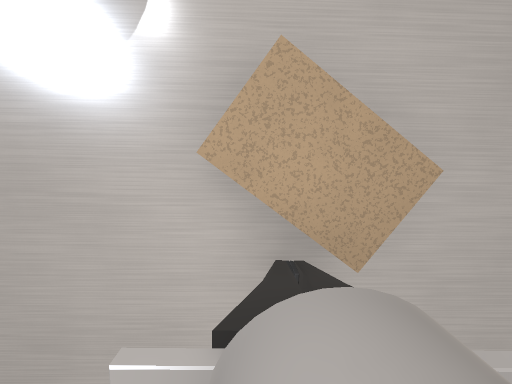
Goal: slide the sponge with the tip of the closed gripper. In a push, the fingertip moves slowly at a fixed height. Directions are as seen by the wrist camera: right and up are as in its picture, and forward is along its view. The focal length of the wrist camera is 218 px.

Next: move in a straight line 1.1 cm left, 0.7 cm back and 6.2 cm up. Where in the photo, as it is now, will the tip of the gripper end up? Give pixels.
(269, 157)

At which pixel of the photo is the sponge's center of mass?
(313, 162)

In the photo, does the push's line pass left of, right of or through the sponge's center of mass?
Left of it

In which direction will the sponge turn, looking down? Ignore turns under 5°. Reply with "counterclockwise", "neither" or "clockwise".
clockwise
